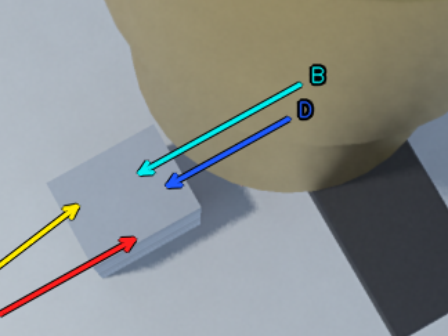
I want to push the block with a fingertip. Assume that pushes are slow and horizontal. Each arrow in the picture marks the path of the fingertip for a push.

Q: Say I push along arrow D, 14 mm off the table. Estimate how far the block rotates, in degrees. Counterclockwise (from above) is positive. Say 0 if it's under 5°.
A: 0
